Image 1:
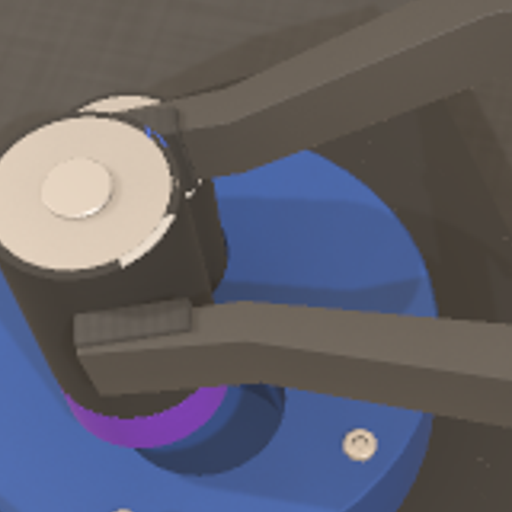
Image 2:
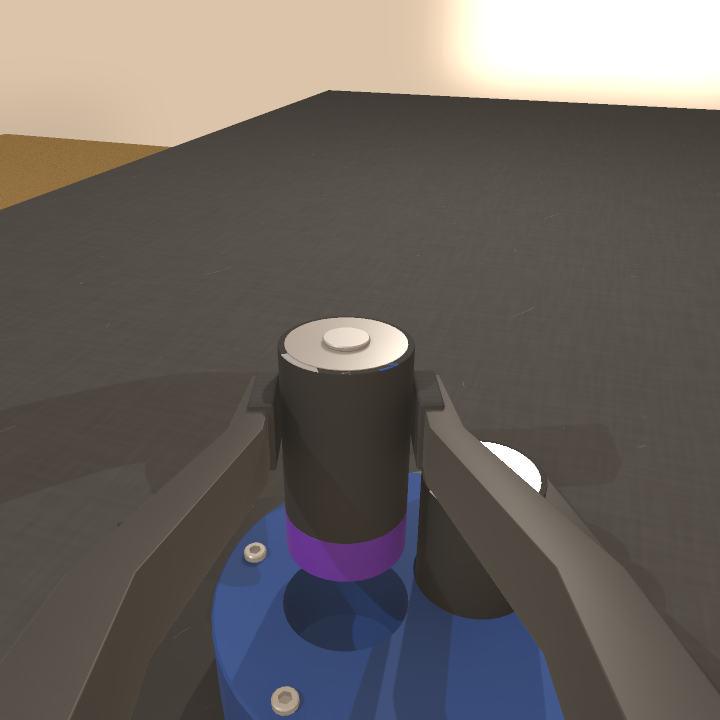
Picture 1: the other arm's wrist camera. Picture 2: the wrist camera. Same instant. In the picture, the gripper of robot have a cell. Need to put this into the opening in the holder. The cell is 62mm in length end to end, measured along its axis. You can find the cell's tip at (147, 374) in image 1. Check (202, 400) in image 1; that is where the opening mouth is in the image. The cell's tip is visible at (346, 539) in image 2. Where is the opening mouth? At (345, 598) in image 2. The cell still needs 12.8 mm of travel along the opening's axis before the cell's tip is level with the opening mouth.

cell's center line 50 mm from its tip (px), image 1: (93, 230)
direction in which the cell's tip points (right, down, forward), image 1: [0.03, 0.44, 0.90]
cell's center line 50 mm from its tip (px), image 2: (346, 382)
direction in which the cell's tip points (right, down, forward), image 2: [-0.01, 0.89, 0.45]
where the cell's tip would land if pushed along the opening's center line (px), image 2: (346, 572)
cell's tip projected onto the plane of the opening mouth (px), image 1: (156, 404)

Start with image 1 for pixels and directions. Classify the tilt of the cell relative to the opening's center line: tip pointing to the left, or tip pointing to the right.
right

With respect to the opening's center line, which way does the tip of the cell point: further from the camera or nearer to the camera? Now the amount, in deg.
nearer, 1°

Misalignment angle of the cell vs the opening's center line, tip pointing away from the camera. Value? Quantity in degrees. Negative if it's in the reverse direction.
-1
